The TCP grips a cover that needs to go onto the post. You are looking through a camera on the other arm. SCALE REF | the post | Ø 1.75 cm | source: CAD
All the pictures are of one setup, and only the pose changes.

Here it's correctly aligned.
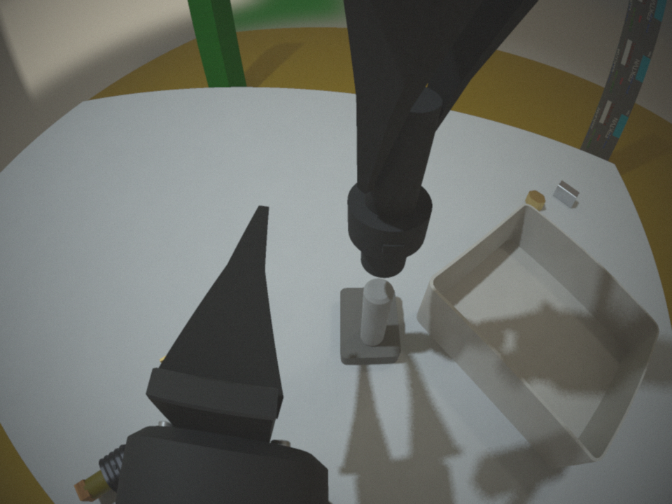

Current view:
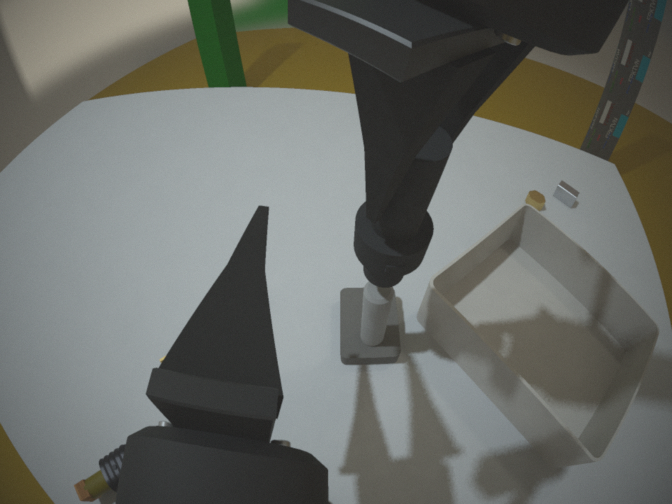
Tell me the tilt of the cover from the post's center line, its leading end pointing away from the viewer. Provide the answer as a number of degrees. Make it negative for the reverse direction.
4

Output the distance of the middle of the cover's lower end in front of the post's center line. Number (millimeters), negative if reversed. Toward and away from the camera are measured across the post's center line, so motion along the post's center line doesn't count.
-3.2

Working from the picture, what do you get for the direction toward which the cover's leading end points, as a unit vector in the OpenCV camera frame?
[0.02, 0.55, 0.83]

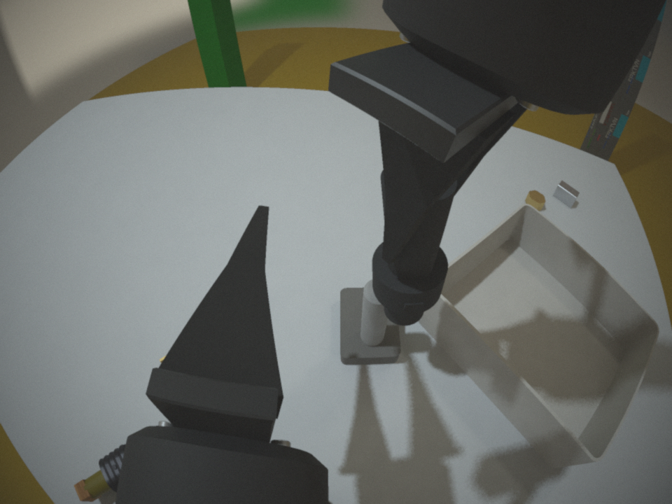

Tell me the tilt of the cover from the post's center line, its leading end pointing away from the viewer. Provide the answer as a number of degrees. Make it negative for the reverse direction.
-2

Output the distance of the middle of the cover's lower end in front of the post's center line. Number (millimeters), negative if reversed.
9.2

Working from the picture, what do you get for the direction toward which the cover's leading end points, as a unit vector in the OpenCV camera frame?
[0.11, 0.66, 0.74]

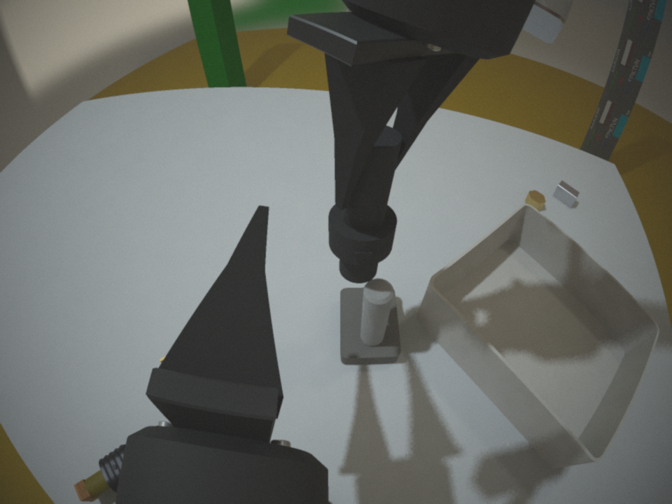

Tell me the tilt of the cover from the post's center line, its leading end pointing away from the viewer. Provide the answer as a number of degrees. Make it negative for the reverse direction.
-6

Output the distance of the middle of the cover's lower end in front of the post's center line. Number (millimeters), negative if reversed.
-12.1

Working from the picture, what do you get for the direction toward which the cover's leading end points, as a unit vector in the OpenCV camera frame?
[0.00, 0.69, 0.72]
